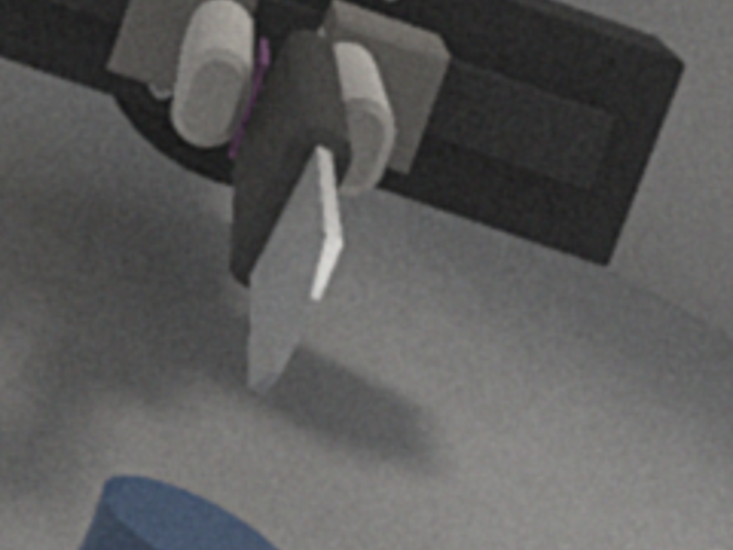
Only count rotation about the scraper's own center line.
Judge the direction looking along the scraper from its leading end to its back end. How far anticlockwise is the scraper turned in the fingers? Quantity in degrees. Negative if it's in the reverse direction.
-7
